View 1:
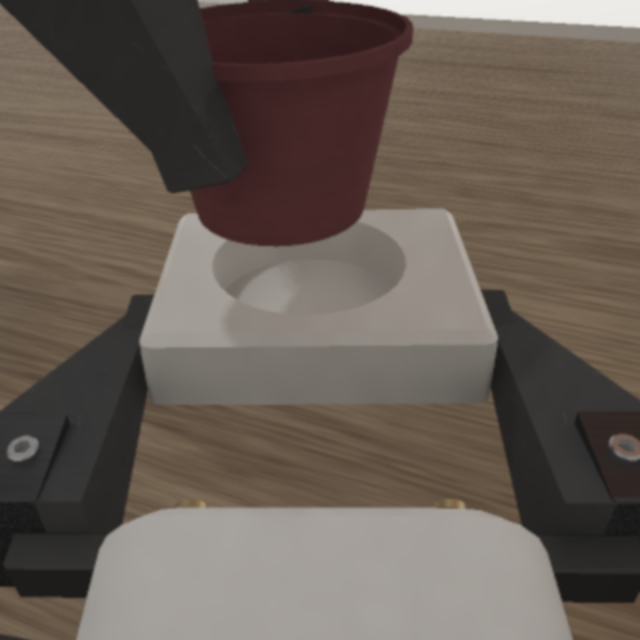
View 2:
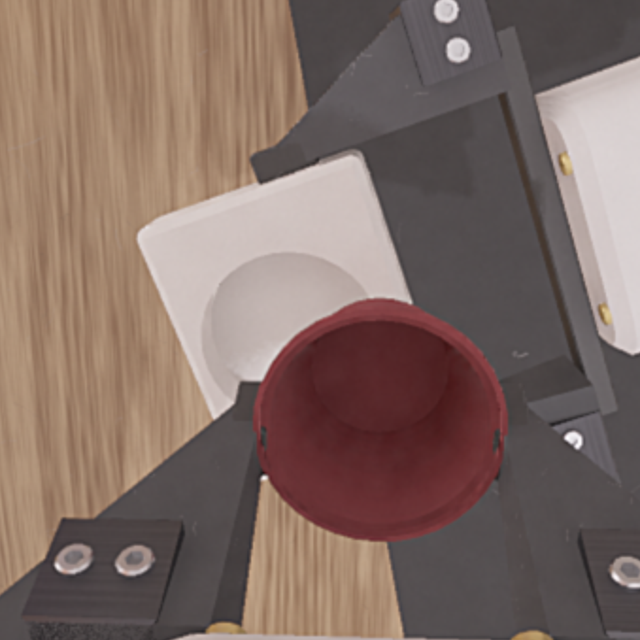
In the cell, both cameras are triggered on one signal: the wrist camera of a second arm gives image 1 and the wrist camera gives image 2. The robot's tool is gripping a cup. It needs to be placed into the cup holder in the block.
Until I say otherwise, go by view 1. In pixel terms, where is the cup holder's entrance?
(308, 259)

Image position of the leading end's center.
(280, 205)

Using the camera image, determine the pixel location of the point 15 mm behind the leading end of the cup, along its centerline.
(276, 122)

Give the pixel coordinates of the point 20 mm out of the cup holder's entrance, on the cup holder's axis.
(306, 172)

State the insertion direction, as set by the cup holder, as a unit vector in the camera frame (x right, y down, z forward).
[0.04, 0.85, 0.53]

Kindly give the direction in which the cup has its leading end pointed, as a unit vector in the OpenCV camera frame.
[0.04, 0.85, 0.53]

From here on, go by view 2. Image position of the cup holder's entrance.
(291, 341)

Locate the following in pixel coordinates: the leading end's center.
(379, 367)

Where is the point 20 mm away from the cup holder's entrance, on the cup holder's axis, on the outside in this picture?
(280, 372)

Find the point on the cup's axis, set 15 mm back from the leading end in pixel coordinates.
(379, 396)

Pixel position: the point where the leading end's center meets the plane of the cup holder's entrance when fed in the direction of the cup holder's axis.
(380, 332)

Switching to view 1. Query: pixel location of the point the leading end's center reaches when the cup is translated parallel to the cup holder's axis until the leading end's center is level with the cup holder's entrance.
(285, 312)

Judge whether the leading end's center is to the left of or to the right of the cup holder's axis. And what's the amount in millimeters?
5.0 mm left

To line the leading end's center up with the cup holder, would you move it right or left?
right

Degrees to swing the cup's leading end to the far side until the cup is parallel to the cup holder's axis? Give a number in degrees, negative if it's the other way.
0

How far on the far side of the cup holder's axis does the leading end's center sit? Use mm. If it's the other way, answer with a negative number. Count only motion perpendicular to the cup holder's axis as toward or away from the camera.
-19.6
